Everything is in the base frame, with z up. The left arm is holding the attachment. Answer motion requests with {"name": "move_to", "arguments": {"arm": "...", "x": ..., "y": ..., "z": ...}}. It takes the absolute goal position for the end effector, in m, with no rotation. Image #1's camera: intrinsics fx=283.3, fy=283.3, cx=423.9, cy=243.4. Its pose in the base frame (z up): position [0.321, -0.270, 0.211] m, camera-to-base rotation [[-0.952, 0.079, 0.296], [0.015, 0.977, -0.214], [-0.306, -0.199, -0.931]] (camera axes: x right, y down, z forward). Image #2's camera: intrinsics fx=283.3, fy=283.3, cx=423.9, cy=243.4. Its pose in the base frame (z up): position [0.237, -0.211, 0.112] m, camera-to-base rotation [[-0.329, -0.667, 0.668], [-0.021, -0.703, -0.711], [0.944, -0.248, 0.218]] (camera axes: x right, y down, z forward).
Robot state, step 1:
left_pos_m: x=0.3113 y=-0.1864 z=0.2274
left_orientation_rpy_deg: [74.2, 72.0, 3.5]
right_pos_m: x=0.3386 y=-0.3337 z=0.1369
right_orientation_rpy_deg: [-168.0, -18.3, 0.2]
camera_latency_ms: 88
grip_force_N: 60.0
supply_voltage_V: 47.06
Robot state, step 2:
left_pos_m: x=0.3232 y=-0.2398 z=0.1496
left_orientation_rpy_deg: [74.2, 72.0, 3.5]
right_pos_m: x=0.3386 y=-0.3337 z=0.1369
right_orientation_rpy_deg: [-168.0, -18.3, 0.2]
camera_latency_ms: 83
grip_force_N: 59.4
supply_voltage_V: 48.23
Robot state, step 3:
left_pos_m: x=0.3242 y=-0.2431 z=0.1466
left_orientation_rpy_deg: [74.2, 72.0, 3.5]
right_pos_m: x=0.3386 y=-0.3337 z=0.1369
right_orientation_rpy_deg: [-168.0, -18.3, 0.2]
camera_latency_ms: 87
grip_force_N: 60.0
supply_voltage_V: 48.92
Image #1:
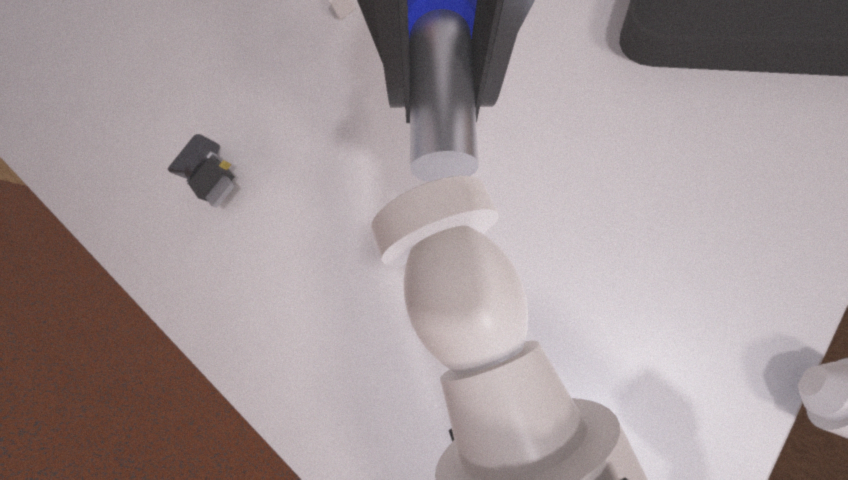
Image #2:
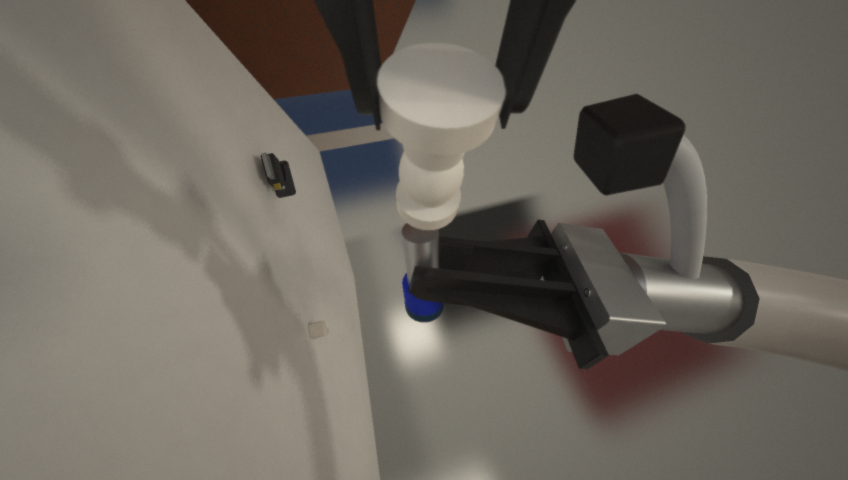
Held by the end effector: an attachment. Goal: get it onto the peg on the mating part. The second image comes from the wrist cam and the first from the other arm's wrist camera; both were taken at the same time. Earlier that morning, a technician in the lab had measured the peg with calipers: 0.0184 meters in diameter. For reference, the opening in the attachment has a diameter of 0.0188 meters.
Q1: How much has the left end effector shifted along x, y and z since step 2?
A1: x=0.0010 y=-0.0033 z=-0.0030
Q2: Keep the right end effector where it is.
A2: {"name": "move_to", "arguments": {"arm": "right", "x": 0.3386, "y": -0.3337, "z": 0.1369}}
